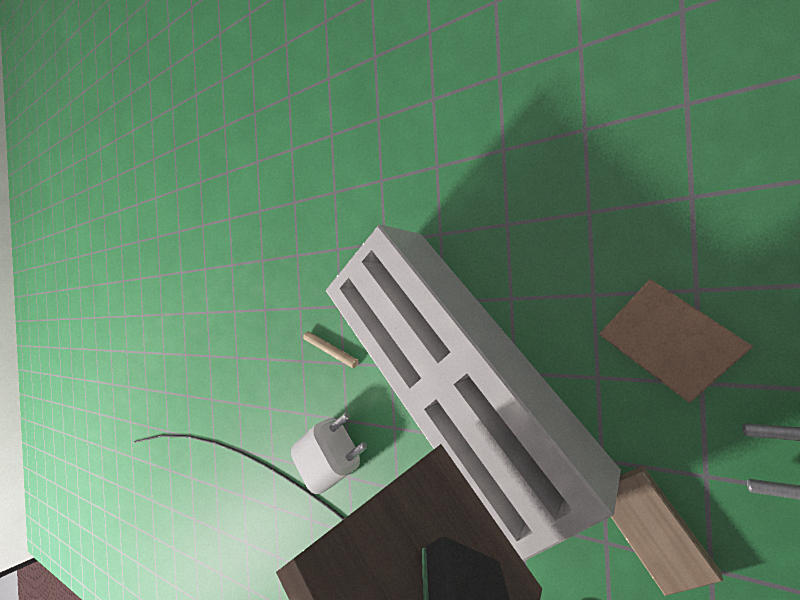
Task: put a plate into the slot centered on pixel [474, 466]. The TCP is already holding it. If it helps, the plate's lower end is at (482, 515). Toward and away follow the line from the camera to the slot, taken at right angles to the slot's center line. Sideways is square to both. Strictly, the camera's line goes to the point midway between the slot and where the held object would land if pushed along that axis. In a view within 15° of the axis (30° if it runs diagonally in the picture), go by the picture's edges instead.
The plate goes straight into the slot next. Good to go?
Not yet. Tilt the plate's back end 2° left and 7° to the far side, pivoting on its leading end. Shift the plate 13 mm left and 7 mm to the near side. Then slide it straight in.
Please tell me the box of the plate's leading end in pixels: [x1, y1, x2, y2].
[429, 443, 542, 596]
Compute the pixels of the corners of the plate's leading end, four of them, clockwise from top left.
(429, 452), (441, 443), (542, 588), (528, 596)
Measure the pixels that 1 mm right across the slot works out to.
2.7
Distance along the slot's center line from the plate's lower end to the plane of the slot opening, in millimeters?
8 mm
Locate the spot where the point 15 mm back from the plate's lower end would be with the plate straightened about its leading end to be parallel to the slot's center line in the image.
(466, 537)
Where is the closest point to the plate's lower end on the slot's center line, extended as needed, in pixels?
(466, 475)
